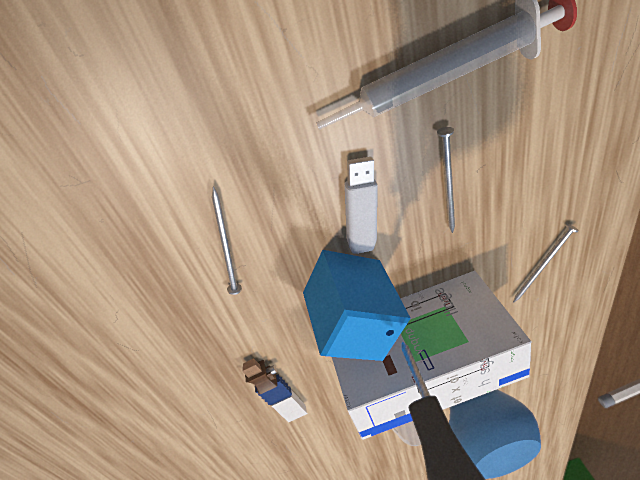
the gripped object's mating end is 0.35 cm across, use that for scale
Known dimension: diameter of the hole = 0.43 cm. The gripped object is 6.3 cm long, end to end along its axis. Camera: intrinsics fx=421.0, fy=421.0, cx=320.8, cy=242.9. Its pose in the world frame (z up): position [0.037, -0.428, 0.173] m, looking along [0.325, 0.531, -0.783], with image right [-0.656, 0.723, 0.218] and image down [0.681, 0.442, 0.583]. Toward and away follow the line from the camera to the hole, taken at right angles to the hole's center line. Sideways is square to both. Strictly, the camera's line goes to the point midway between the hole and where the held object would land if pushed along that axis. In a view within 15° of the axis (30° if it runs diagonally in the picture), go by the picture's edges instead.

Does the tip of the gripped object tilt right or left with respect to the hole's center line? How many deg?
Right, 2°
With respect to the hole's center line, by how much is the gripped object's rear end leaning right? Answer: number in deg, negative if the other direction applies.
-2
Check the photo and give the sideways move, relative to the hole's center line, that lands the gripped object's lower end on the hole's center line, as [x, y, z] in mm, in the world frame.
[3.2, -1.4, 0.0]
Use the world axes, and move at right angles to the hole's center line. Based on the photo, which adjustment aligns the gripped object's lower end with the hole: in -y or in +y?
-y
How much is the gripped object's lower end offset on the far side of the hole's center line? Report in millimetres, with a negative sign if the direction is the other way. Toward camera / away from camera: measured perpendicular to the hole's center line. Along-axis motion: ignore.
-0.1
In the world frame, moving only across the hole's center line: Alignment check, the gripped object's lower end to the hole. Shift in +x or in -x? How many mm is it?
+x, 3.2 mm
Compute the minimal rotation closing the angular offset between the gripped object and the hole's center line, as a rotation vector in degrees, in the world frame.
[-19, 7, 0]
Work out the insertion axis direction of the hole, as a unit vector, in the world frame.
[0.00, 0.00, -1.00]
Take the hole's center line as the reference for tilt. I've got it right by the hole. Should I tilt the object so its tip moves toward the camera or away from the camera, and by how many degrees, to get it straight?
Tip toward the camera, 20°
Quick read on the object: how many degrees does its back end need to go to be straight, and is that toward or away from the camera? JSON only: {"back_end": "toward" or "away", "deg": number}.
{"back_end": "away", "deg": 20}
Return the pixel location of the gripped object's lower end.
(402, 341)
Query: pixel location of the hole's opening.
(390, 332)
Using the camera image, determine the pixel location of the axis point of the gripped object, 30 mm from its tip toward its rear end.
(419, 382)
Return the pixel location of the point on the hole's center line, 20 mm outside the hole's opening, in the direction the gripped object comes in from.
(405, 366)
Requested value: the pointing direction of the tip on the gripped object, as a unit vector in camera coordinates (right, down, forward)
[-0.05, -0.32, 0.94]
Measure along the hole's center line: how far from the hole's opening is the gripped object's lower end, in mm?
7.7 mm
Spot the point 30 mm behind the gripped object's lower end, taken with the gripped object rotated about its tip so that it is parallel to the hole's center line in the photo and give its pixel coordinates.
(428, 396)
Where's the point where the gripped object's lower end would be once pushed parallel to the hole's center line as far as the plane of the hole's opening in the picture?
(396, 329)
